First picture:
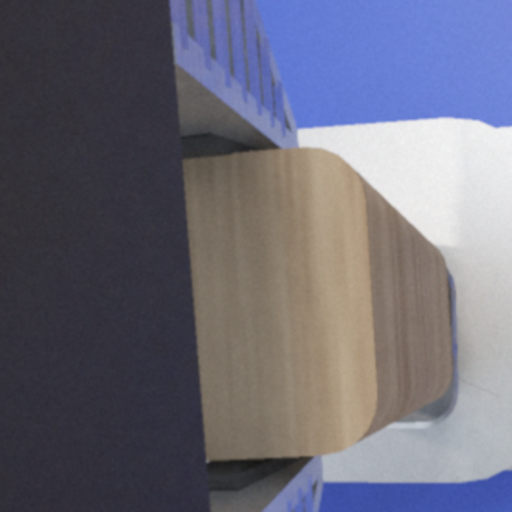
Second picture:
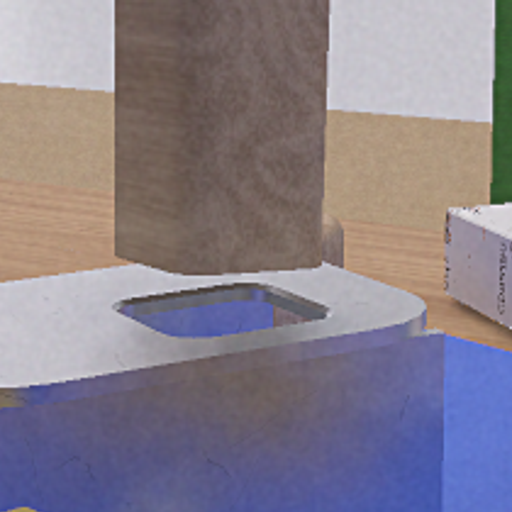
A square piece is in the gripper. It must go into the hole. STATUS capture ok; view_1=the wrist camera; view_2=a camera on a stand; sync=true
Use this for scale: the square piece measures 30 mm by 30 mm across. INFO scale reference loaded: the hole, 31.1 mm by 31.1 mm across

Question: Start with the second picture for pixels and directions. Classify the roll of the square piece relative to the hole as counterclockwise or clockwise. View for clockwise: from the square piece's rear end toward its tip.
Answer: Counterclockwise
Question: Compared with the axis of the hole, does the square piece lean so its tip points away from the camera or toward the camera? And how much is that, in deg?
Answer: Toward, 4 degrees
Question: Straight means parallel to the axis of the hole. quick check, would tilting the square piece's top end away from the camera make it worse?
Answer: yes
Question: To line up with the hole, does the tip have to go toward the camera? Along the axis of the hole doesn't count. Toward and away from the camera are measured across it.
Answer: Yes
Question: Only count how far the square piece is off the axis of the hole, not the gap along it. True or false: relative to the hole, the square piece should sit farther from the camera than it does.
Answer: False
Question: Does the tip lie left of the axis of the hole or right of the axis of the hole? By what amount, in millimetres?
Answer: Left, 0.5 mm
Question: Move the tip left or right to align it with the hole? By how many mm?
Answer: Right, 0.5 mm
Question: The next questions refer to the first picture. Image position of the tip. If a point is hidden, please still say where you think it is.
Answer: [368, 324]
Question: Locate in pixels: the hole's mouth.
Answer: [372, 342]
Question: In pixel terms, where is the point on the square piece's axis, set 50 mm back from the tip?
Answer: [310, 318]
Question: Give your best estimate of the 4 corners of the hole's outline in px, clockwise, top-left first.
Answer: [291, 264], [449, 258], [454, 422], [297, 423]
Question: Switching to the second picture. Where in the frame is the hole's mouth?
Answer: [221, 309]
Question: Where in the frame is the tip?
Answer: [216, 260]
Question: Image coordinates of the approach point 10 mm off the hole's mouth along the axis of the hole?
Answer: [219, 253]
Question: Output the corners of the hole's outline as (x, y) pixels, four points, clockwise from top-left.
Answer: [105, 303], [255, 281], [341, 314], [183, 340]
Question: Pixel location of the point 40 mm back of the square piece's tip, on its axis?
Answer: [220, 25]
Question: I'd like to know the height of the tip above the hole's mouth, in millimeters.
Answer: 7.9 mm
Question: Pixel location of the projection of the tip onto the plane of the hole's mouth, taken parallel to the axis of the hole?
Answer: [218, 303]
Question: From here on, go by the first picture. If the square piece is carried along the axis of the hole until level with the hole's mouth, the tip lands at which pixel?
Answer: [378, 323]
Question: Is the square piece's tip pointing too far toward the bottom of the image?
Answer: Yes
